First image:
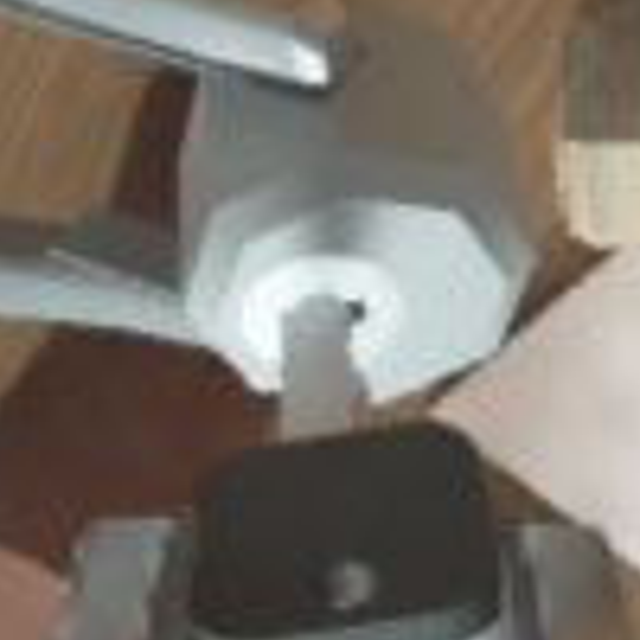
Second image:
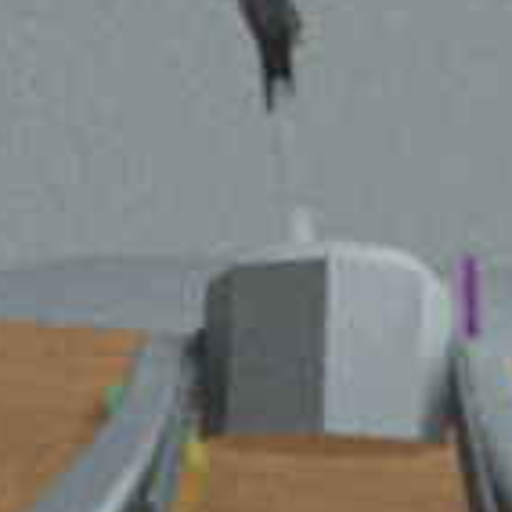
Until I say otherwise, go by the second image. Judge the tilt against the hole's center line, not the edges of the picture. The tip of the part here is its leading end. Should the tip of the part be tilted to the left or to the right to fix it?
The tip should be tilted to the left.
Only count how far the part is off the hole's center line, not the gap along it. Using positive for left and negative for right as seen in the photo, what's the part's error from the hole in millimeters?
+3 mm
